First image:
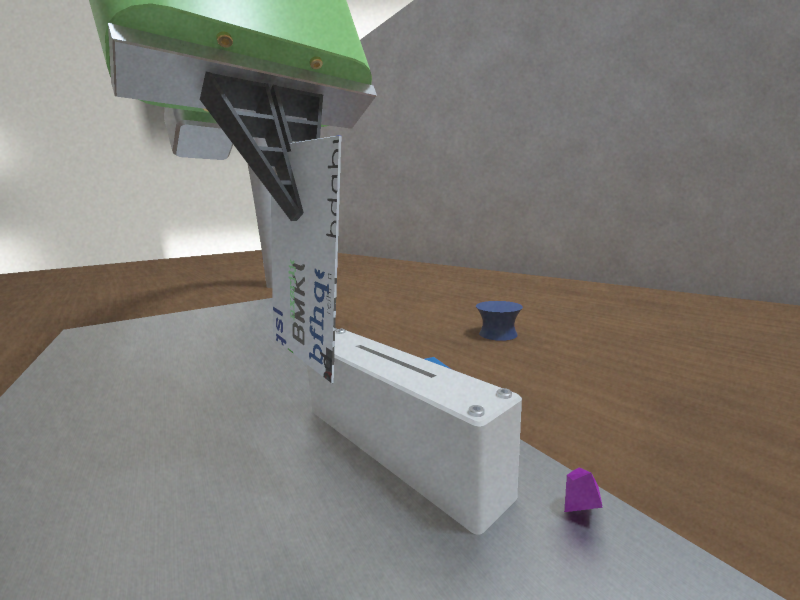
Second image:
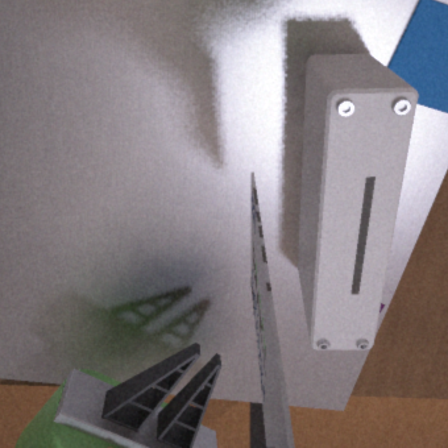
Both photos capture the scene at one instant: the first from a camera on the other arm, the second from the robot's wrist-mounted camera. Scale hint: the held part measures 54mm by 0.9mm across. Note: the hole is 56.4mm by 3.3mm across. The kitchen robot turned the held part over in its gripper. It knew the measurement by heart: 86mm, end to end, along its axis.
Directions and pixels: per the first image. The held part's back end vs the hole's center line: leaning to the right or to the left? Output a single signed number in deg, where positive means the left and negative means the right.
-7

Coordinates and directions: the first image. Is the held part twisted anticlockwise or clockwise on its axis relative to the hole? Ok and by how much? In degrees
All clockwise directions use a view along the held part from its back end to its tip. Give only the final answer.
Clockwise, 1 degree

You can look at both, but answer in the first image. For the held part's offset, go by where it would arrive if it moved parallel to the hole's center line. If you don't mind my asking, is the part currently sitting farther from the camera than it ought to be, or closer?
closer

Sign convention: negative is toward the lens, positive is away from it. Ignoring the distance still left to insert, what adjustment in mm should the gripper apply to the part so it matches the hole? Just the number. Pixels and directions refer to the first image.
11.6

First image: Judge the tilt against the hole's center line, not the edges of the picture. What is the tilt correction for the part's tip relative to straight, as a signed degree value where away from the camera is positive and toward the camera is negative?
-2°

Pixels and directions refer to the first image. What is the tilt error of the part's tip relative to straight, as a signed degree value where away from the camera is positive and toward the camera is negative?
+2°

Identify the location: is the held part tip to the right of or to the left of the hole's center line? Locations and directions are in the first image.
Left
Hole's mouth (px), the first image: (391, 359)
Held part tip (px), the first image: (299, 358)
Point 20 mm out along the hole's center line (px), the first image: (389, 319)
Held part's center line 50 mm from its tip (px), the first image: (300, 240)
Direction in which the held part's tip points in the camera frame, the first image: [-0.08, 0.96, 0.27]
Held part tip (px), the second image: (252, 235)
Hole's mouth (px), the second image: (362, 240)
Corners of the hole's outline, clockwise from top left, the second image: (366, 176), (375, 176), (358, 294), (350, 294)
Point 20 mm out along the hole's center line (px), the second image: (379, 284)
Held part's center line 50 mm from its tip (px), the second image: (272, 408)
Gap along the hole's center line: 9.8 mm
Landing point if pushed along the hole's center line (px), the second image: (252, 216)
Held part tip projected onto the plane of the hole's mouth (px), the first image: (302, 379)

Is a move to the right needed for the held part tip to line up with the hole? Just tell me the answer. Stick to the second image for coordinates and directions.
Yes

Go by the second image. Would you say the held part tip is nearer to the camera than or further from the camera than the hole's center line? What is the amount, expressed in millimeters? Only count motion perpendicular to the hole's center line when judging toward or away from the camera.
Nearer, 20.5 mm

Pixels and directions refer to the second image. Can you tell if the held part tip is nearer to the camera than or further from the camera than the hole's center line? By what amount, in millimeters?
Nearer, 20.5 mm
